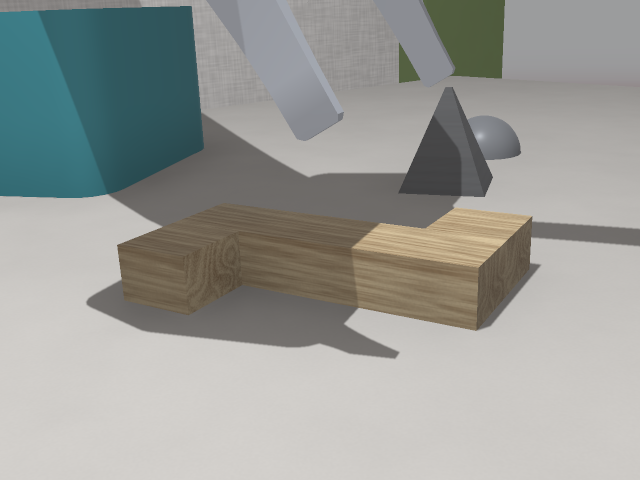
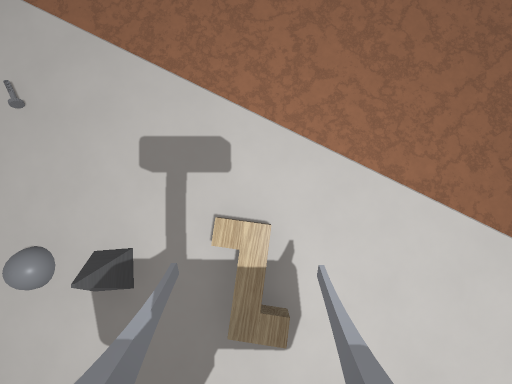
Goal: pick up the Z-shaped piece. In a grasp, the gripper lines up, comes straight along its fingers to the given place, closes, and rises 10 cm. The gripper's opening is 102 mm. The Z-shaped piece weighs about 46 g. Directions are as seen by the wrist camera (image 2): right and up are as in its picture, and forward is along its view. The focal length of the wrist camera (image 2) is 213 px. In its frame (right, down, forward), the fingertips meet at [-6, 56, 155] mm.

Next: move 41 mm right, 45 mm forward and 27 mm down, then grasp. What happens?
A finger hits the Z-shaped piece on the way in.

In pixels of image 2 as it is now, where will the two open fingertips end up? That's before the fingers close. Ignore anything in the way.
[238, 279] and [347, 280]

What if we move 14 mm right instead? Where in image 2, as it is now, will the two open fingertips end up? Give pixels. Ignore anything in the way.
[197, 267] and [337, 270]

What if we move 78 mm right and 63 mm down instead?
[283, 352] and [425, 356]
